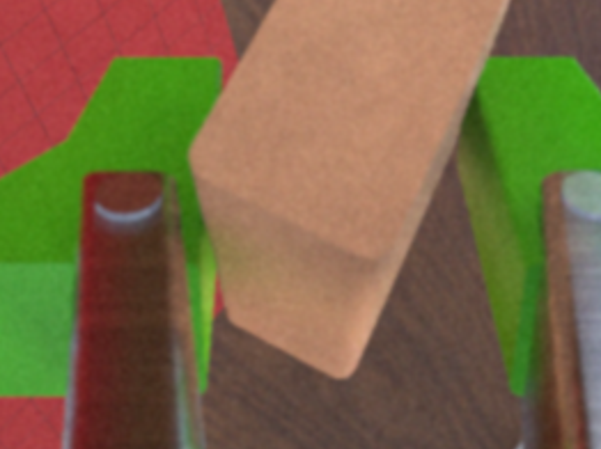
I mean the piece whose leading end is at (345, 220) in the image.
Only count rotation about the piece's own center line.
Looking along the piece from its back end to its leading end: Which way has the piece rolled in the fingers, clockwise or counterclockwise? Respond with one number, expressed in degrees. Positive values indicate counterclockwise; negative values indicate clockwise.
-27

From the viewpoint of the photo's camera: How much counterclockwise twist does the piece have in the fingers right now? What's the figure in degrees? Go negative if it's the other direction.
-27
